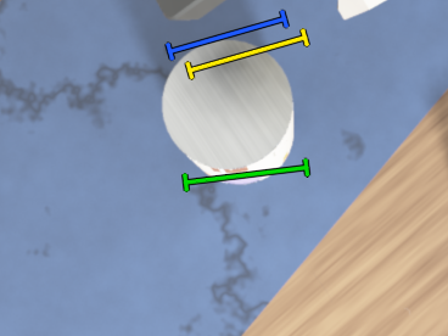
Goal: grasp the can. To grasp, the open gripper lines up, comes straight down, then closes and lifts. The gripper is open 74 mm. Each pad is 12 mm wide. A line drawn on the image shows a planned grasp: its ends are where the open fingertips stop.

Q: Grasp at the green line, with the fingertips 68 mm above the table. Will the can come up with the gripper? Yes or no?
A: No
